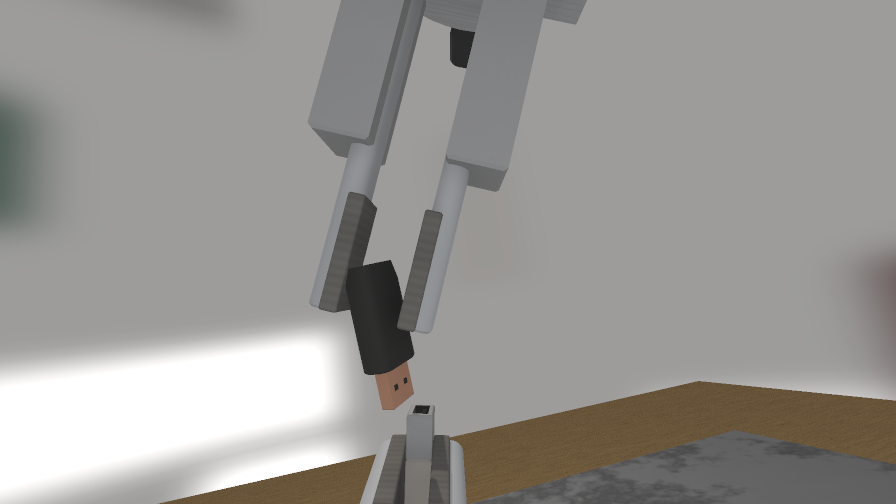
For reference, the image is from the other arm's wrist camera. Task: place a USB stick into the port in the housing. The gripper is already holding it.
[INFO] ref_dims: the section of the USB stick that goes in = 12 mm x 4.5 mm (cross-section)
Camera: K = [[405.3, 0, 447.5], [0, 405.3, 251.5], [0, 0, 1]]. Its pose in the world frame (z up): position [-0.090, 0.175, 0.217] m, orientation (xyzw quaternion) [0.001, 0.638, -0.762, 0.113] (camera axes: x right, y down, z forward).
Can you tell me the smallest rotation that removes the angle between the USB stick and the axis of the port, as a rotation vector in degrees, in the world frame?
[11, -12, 2]

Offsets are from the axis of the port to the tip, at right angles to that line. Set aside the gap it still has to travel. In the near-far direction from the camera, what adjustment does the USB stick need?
Move it farther from the camera.

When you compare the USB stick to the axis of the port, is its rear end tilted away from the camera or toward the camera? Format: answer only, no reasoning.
Toward

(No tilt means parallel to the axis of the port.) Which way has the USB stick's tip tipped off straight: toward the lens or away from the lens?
Away from the lens, by 8°.

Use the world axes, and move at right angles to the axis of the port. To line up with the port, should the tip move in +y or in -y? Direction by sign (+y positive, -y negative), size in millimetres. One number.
-9.7

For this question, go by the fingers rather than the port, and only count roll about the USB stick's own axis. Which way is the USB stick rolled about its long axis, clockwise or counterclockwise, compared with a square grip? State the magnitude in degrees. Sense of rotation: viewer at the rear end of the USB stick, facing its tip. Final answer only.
Clockwise, 24 deg

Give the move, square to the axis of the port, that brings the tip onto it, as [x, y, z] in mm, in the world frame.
[-5.0, -9.7, -0.8]

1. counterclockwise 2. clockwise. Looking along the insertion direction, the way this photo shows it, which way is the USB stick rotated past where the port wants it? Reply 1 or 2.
2

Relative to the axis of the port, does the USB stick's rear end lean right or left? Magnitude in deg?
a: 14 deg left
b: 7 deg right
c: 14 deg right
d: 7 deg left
a

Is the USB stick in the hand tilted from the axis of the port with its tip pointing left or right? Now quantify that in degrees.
Right, 14 deg
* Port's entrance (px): x=421, y=409
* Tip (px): x=398, y=401
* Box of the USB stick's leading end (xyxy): [382, 393, 414, 410]
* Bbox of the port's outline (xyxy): [412, 405, 430, 414]
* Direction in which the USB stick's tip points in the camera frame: [0.21, 0.98, 0.00]
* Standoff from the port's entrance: 4.0 mm
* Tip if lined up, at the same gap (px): x=421, y=396
